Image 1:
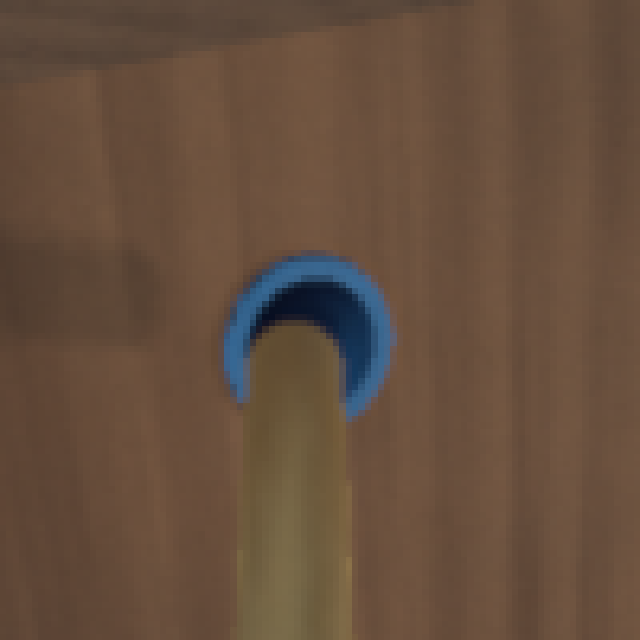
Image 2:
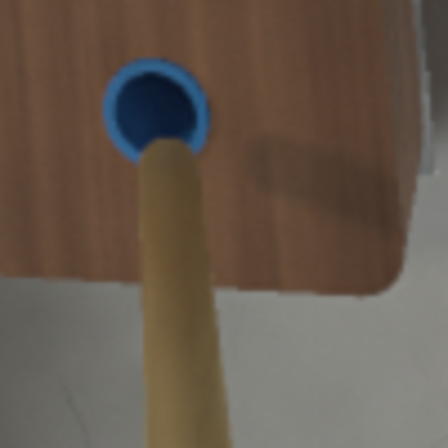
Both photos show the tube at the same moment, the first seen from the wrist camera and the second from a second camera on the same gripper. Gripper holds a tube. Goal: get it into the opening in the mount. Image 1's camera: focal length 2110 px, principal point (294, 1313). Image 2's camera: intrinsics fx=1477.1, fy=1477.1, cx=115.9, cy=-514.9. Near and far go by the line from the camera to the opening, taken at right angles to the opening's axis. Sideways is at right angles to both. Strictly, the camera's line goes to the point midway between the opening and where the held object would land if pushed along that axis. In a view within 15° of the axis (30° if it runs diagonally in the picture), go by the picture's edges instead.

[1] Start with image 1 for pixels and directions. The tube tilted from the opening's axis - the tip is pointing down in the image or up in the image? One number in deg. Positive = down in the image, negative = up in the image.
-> 0
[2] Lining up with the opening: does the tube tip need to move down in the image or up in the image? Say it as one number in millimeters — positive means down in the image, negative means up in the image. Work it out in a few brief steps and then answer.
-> Tip at (294, 372), opening at (310, 349)
Gap along the axis ≈ 11.2 mm
Pushed straight in, it lands at (262, 327)
Its miss has a component of 26.8 px up in the image
Scale that way ≈ 10.99 px/mm
Offset = 26.8 / 10.99 = 2.4 mm
Final answer: 2.4
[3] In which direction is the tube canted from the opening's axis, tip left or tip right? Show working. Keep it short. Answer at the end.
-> Tip at (294, 372)
30 mm back along its center line: (294, 516)
If it were straight, that would be at (394, 509)
The difference has a component of 97.3 px left
At about 12.05 px/mm, that's 97.3 / 12.05 = 8.1 mm
Its back end leans asin(8.1 / 30) = 16° that way, so its tip points right
Final answer: Right
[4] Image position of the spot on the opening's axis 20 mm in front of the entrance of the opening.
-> (372, 431)
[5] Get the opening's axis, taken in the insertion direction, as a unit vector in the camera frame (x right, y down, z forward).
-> [-0.27, -0.68, 0.69]
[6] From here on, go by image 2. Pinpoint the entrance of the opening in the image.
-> (155, 115)
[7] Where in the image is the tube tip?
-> (168, 168)
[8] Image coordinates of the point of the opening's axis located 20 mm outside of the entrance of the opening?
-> (119, 174)
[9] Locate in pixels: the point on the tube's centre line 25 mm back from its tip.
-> (175, 260)
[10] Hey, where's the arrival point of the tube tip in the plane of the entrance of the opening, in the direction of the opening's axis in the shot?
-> (186, 134)
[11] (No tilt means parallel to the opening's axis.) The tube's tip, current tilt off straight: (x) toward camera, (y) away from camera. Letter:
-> y
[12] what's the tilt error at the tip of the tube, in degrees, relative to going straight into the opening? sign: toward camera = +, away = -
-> -8°
